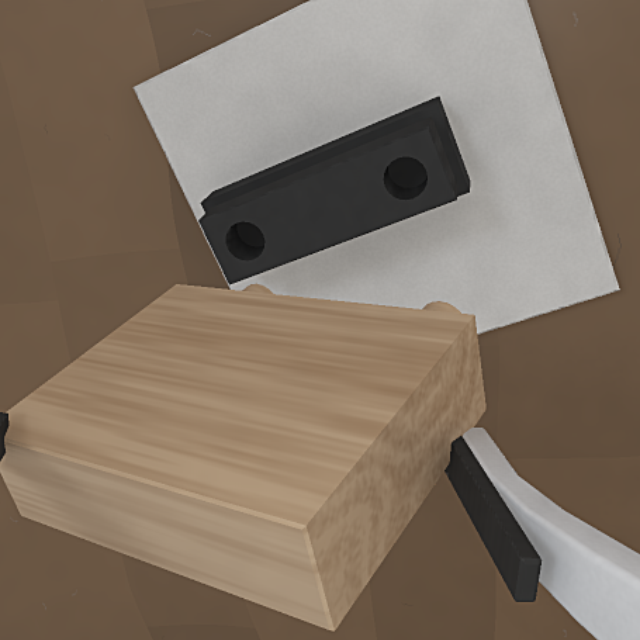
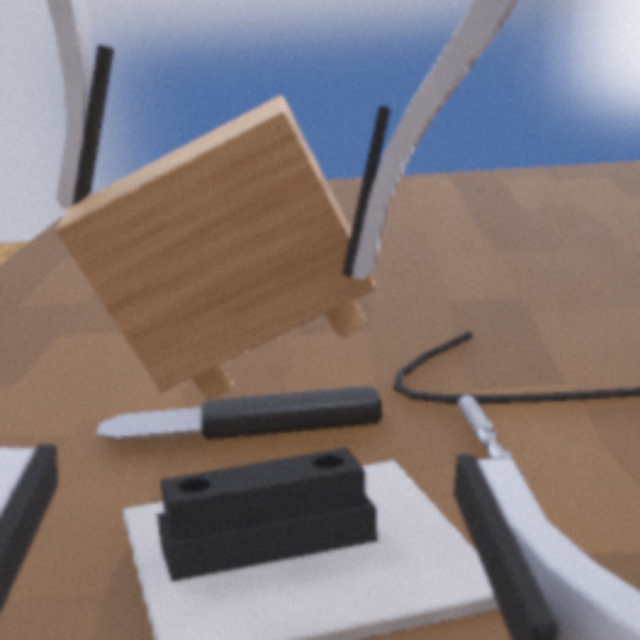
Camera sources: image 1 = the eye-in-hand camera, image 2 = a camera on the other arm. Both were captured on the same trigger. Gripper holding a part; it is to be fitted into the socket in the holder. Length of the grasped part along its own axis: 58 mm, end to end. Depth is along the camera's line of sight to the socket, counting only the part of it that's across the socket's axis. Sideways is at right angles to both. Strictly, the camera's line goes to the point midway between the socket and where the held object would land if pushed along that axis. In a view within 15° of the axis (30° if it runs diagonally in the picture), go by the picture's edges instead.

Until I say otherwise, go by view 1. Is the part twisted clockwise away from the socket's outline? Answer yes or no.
Yes
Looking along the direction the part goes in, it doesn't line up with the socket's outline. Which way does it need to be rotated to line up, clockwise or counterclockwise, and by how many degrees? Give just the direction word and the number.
counterclockwise 15
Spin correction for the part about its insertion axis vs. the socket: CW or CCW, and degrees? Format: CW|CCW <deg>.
CCW 15
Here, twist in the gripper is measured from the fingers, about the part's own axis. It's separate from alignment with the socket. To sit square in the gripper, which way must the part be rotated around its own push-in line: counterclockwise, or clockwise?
It must be rotated clockwise, by 19 degrees.
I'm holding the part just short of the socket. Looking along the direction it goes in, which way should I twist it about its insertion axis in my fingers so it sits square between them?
Clockwise
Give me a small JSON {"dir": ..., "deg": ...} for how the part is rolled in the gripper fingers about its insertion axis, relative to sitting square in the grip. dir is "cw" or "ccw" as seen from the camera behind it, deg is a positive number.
{"dir": "ccw", "deg": 19}
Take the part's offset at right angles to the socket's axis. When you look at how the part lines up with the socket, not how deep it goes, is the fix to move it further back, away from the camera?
No
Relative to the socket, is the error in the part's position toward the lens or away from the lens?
Away from the lens
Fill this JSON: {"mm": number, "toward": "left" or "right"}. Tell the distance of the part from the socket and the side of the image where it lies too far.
{"mm": 12.6, "toward": "right"}
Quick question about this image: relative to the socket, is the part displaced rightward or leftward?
It's displaced rightward.
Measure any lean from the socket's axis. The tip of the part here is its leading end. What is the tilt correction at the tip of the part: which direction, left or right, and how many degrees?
Left, 16°
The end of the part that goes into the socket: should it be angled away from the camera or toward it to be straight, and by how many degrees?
Away from the camera, 19°
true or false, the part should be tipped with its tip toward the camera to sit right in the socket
false
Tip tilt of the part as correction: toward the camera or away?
As correction, the tip should be tilted 19° away from the camera.
